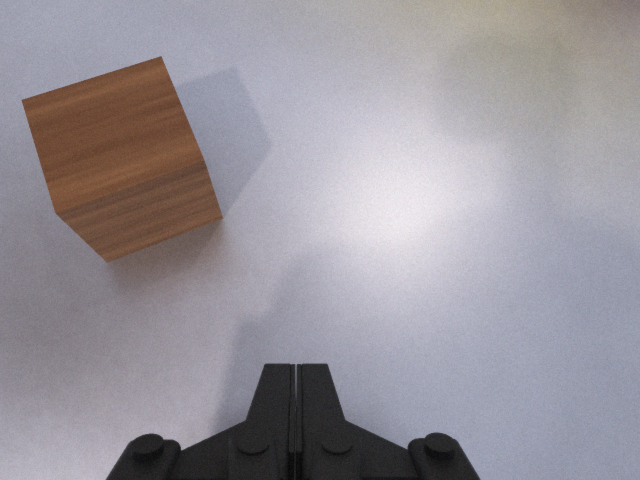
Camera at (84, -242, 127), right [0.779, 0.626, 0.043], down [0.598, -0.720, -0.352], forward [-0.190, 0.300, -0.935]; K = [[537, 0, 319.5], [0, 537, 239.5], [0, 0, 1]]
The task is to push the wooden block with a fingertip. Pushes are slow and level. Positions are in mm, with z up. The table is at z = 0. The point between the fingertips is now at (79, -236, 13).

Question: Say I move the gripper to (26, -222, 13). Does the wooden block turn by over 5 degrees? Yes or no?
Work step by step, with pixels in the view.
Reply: The push goes from (295, 401) to (156, 202).
In the view, it goes mostly up.
The center of mass is at (132, 165). Projected to the push's height, it's at (135, 170).
The push's line passes through the center of mass.
Pushing up, through the center of mass, slides it with almost no turn.
Answer: No
